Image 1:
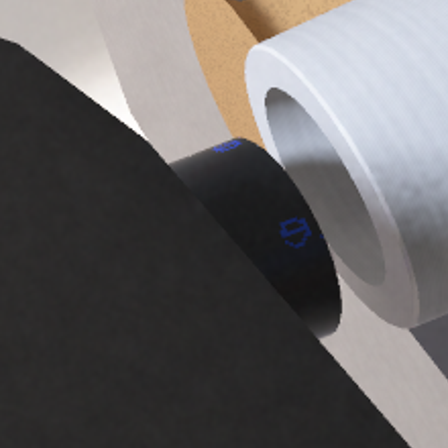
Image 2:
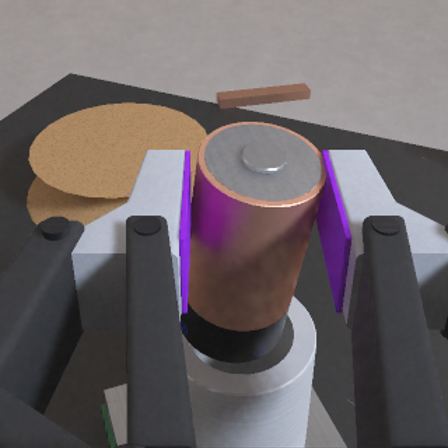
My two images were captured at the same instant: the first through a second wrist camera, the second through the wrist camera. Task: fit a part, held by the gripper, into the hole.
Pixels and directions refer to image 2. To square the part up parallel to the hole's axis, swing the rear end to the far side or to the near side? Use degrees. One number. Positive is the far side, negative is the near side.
6

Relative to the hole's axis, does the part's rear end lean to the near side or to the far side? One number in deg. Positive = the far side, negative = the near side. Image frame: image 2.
-6

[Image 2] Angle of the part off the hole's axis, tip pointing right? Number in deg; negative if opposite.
-7

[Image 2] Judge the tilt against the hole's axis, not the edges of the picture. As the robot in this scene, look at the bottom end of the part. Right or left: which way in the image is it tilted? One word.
left

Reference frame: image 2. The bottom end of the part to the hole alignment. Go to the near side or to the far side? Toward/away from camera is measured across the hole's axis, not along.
Far side

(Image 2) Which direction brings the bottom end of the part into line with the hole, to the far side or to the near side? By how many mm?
Far side, 2.3 mm
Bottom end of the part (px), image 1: (279, 234)
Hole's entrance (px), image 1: (320, 185)
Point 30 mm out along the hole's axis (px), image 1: (94, 283)
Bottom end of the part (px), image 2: (230, 316)
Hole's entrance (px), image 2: (240, 330)
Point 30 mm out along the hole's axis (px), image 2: (243, 237)
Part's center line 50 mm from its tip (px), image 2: (263, 159)
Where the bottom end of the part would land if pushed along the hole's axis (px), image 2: (230, 337)
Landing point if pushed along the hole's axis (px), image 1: (335, 210)
